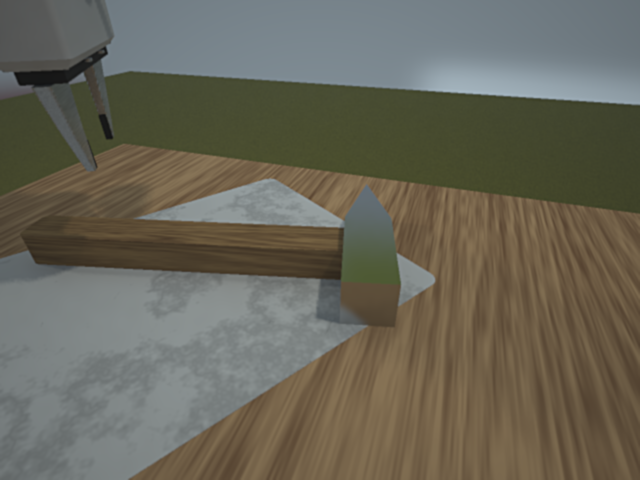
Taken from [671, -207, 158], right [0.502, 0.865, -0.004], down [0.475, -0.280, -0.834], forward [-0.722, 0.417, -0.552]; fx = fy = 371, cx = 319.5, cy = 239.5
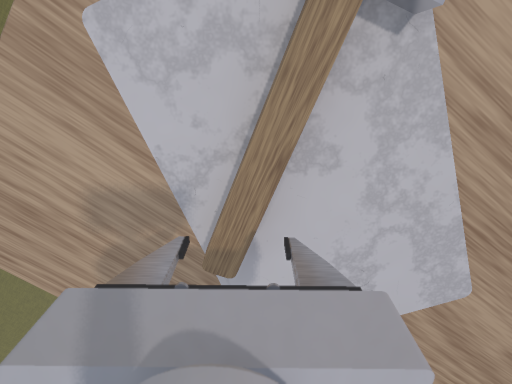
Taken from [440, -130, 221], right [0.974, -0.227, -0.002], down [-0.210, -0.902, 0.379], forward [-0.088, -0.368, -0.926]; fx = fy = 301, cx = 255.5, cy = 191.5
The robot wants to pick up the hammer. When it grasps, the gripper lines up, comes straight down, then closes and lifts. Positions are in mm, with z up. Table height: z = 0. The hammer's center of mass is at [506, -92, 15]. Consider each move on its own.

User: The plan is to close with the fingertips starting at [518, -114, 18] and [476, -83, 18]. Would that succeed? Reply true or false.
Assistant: true

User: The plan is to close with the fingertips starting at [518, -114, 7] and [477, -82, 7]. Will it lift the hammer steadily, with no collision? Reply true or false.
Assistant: true
